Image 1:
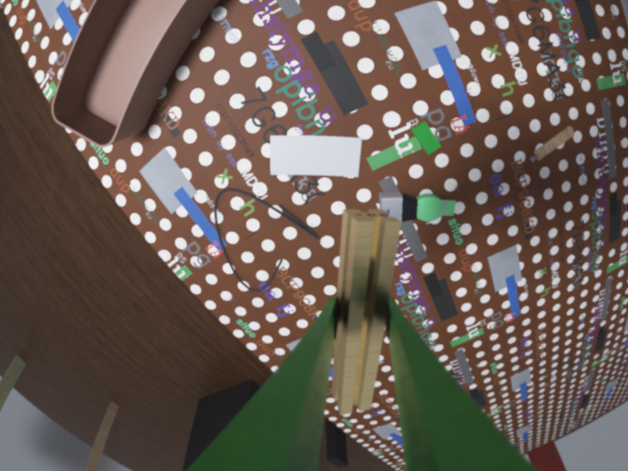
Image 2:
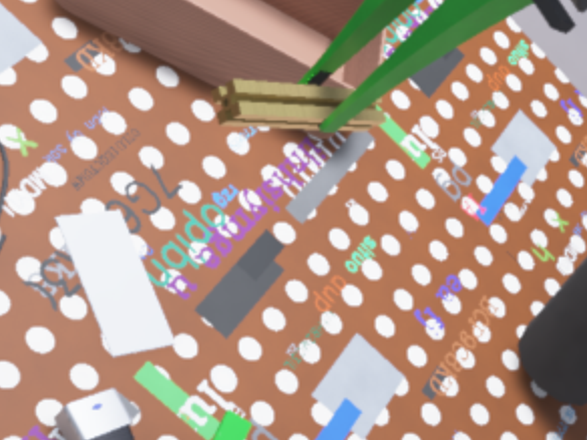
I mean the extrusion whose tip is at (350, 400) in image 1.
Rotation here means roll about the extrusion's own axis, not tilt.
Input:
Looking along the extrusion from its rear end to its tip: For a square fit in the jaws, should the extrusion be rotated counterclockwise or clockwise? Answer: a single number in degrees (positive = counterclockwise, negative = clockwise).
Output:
-19.8
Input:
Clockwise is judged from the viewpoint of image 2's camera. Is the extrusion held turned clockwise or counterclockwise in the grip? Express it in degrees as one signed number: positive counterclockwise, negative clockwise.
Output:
-19.8
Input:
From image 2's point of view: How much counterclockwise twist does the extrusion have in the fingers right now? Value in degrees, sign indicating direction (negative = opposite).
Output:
-19.8
